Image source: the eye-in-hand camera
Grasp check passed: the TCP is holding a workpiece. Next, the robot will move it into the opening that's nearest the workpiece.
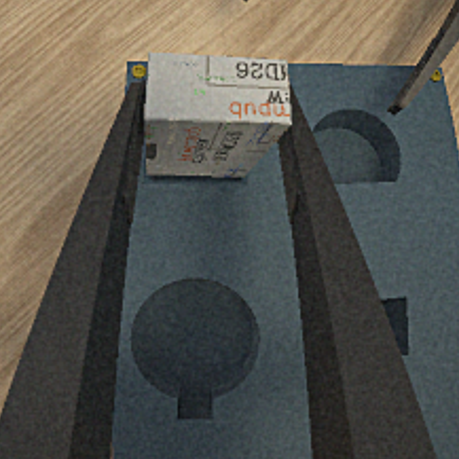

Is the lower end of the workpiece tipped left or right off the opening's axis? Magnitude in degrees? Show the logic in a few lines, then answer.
Lower end at (196, 152)
50 mm back along its center line: (214, 102)
If it were straight, that would be at (195, 93)
The difference has a component of 18.6 px right
At about 3.88 px/mm, that's 18.6 / 3.88 = 4.8 mm
Its top leans asin(4.8 / 50) = 6° that way, so its lower end points left
Final answer: Left, 6°
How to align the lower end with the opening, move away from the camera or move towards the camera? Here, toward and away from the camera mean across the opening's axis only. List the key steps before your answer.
Lower end at (196, 152), opening at (195, 156)
Gap along the axis ≈ 12.1 mm
Pushed straight in, it lands at (196, 162)
Its miss has a component of 5.6 px towards the camera
Scale that way ≈ 2.5 px/mm
Offset = 5.6 / 2.5 = 2.2 mm
Final answer: Away
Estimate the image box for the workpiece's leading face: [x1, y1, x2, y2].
[147, 129, 242, 175]
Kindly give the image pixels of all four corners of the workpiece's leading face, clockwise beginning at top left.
(149, 129), (242, 132), (242, 175), (147, 173)
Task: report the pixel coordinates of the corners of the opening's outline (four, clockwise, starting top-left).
(150, 133), (241, 134), (243, 179), (148, 178)
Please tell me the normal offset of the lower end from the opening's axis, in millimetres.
2.2 mm
